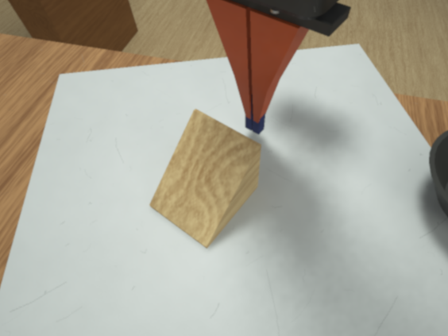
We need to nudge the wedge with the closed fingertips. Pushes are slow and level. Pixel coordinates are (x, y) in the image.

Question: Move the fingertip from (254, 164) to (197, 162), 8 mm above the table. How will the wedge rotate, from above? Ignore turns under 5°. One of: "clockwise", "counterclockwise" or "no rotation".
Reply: counterclockwise

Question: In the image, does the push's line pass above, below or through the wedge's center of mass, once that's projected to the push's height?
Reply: Above it

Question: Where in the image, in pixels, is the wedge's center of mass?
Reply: (210, 175)
